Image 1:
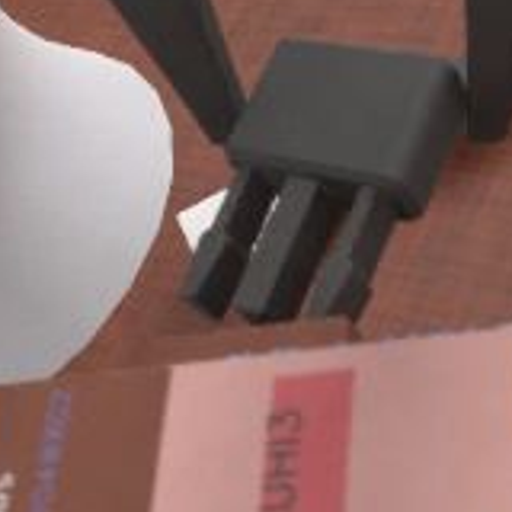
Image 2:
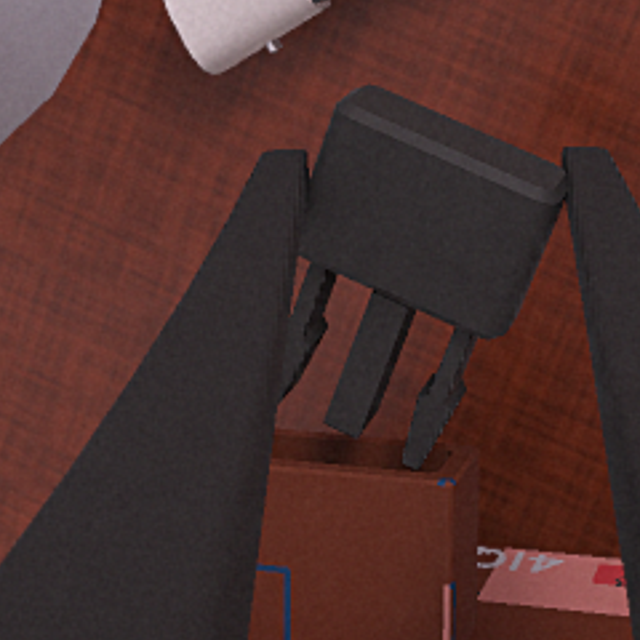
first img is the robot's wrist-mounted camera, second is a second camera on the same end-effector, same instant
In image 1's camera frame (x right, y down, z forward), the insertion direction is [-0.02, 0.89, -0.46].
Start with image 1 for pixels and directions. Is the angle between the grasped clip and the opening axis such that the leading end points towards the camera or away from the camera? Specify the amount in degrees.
16° away
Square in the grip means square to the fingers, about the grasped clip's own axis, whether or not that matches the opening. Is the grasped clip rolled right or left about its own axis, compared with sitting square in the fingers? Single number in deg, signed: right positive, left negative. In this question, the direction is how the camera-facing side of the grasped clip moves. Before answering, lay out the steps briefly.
Across its leading end, its midline runs from [192, 307] to [329, 343]
Square in the fingers, that would run from [184, 298] to [335, 351]
So it's rolled about 17° left
=> -17
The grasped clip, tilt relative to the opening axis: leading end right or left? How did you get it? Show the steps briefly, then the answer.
Leading end at [258, 324]
30 mm back along its center line: [360, 96]
If it were straight, that would be at [287, 114]
The difference has a component of 67.7 px right
At about 8.29 px/mm, that's 67.7 / 8.29 = 8.2 mm
Its back end leans asin(8.2 / 30) = 16° that way, so its leading end points left
=> left
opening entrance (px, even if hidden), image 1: [257, 355]
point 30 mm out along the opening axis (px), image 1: [286, 138]
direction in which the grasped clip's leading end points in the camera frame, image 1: [-0.34, 0.91, -0.25]
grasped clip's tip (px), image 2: [349, 420]
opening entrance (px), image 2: [351, 453]
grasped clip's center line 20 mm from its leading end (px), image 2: [410, 260]
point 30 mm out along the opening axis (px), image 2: [351, 179]
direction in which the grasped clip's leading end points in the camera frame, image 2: [-0.34, 0.86, 0.37]
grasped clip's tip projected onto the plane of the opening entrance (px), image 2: [349, 453]
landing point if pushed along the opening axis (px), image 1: [254, 354]
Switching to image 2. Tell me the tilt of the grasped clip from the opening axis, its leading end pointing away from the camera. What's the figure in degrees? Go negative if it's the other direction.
12
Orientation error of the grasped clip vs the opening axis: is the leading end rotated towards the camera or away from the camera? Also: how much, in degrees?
12° away
